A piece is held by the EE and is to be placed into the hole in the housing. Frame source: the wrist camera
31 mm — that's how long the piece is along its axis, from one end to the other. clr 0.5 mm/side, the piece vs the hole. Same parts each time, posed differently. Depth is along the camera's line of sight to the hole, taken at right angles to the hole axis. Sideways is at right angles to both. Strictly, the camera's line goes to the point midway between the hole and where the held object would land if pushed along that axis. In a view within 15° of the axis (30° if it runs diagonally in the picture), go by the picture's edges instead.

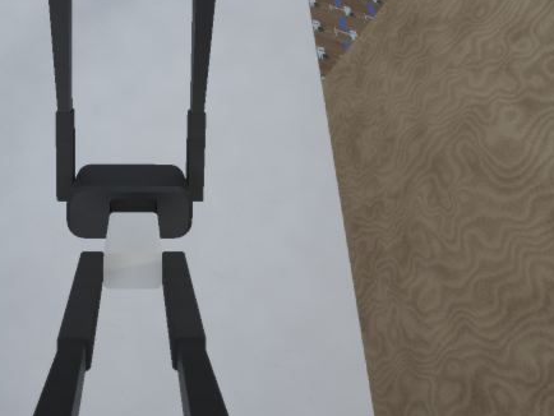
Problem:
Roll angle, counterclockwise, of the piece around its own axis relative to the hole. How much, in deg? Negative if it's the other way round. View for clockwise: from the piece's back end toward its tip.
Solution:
0.0
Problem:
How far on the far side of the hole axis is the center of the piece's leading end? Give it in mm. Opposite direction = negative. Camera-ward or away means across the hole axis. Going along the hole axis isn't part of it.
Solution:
0.3
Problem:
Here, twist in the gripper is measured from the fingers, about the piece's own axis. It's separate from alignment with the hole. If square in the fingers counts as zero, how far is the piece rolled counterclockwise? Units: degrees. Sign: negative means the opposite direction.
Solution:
0.0
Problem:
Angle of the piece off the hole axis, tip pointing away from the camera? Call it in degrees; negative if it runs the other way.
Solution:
0.0
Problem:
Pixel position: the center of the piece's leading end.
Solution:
x=133, y=227
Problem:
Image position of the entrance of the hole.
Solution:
x=133, y=213
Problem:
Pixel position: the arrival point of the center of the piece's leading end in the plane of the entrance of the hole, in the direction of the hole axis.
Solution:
x=133, y=214

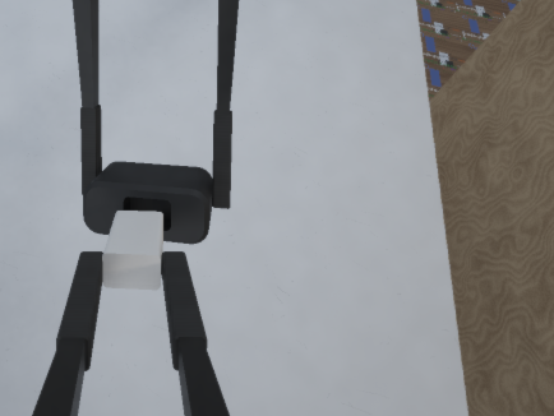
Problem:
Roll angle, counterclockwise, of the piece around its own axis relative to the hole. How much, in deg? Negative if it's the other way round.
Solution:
0.0
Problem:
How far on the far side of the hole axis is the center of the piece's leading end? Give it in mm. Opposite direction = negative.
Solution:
2.2
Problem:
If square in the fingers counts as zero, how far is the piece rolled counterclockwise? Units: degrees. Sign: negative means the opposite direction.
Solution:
0.8
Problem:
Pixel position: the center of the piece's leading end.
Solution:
x=139, y=225
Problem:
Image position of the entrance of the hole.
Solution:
x=146, y=213
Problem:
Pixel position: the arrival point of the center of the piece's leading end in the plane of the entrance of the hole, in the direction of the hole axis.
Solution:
x=143, y=217

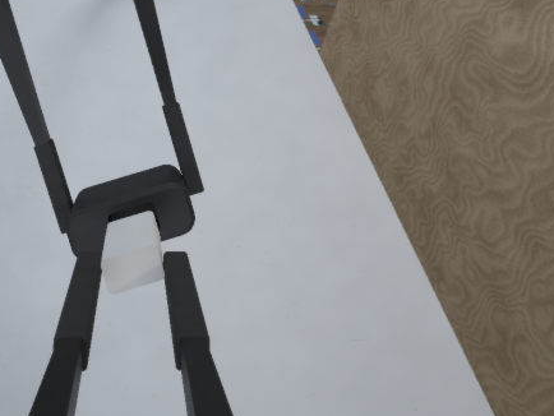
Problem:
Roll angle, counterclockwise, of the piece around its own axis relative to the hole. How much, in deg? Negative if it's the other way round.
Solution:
0.0
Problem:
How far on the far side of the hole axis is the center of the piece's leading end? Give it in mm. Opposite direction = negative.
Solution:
0.1
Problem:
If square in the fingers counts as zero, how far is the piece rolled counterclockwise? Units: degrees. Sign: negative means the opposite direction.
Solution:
17.1
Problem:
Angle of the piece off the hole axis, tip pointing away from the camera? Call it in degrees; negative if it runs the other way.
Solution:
0.2
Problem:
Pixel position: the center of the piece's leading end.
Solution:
x=133, y=231
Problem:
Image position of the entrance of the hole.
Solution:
x=133, y=222
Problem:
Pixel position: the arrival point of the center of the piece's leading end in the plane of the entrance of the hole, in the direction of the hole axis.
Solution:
x=133, y=222
